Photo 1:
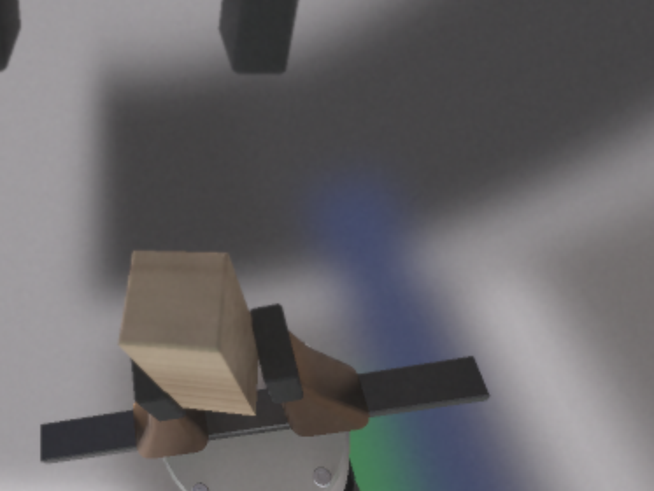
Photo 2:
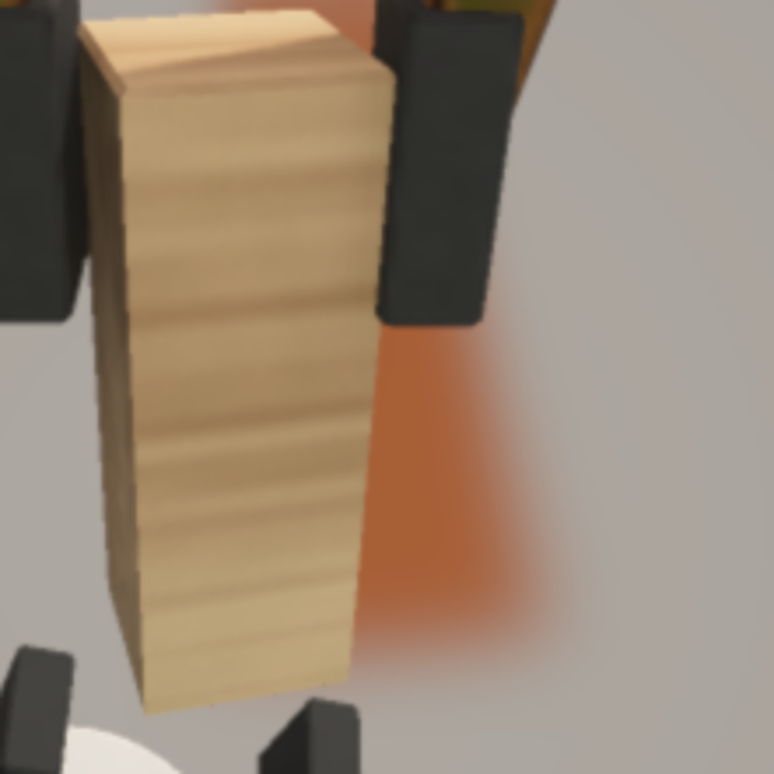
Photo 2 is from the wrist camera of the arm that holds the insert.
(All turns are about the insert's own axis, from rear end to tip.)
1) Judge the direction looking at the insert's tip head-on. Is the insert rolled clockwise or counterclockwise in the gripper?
clockwise
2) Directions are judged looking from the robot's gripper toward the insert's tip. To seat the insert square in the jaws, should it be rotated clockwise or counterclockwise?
clockwise
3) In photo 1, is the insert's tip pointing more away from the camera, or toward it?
toward
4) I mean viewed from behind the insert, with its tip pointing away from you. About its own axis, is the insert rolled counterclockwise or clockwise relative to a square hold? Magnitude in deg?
14.6 deg counterclockwise
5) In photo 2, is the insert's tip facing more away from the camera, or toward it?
away
